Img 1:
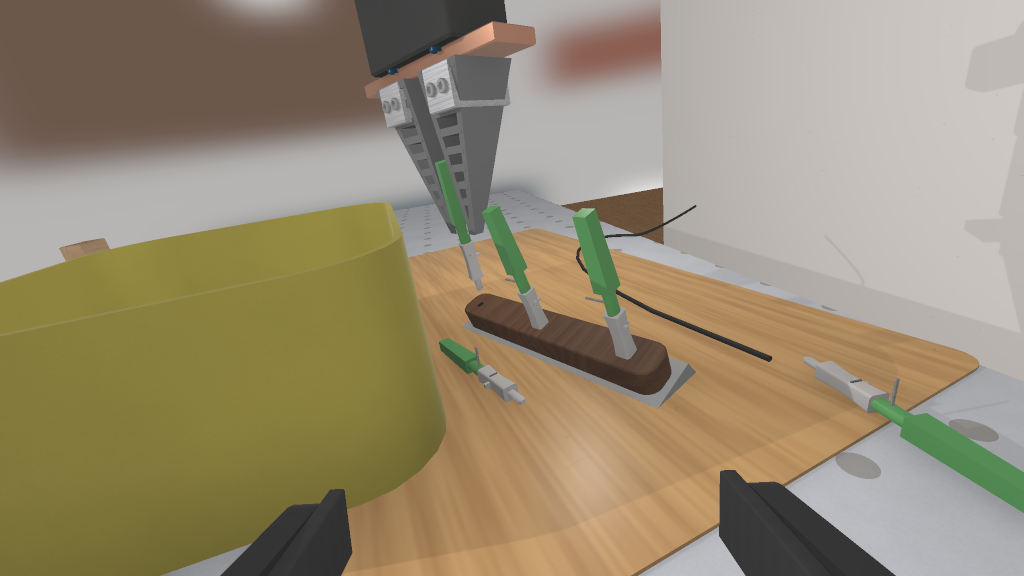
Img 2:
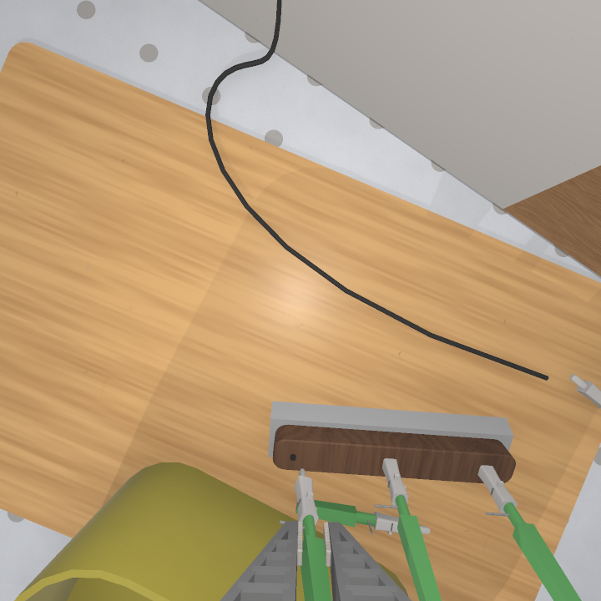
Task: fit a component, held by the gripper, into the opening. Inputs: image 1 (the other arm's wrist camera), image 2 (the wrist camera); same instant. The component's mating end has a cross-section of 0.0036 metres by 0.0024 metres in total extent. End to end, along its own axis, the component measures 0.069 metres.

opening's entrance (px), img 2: [293, 457]
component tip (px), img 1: [480, 289]
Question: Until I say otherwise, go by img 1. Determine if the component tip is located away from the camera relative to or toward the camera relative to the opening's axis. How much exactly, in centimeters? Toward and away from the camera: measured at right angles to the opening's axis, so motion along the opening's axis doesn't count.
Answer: toward, 0.29 cm
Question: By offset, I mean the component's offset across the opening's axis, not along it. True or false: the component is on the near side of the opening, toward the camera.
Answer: True
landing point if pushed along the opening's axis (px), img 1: [487, 303]
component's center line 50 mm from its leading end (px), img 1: [454, 202]
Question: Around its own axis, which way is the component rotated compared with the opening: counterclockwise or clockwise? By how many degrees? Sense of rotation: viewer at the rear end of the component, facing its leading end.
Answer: Can't tell exactly from this view: somewhere between 27 degrees clockwise and 9 degrees counterclockwise. A closer look or another angle would help.
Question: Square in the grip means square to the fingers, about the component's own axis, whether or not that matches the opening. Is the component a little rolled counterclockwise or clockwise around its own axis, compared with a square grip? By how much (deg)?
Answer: Hard to tell from this view: somewhere between 46 degrees clockwise and 10 degrees clockwise. A closer look or another angle would help.
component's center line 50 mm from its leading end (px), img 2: [315, 575]
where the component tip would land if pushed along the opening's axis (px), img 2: [302, 455]
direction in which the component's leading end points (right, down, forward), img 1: [0.21, 0.84, 0.50]
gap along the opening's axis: 0.99 cm
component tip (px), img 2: [301, 470]
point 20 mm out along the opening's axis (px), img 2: [291, 491]
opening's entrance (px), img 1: [480, 304]
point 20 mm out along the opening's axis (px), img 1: [465, 275]
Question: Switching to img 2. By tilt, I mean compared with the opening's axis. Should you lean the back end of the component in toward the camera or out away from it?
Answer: away
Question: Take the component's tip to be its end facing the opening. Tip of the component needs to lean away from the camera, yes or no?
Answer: No
